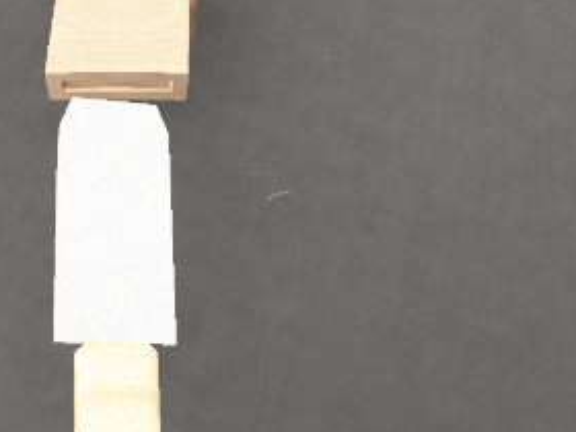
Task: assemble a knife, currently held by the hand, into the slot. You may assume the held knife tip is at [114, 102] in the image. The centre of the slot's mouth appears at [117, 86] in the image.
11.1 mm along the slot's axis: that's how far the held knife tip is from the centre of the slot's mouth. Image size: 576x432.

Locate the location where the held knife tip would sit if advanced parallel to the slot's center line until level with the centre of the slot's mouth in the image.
[116, 64]
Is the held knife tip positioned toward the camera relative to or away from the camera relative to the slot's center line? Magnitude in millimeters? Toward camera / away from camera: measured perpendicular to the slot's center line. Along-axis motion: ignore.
9 mm toward
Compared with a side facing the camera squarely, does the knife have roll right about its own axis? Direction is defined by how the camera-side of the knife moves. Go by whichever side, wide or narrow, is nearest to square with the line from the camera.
Yes
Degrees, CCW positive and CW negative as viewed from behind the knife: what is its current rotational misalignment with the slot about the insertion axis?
-13°
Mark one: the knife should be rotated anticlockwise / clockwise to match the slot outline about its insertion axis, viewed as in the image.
anticlockwise
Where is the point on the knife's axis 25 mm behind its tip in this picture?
[114, 198]
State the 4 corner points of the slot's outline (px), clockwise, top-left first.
[63, 82], [170, 83], [169, 90], [65, 90]
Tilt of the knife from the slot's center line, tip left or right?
Left
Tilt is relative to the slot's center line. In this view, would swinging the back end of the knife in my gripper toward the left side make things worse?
No
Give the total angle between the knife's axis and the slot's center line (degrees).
3
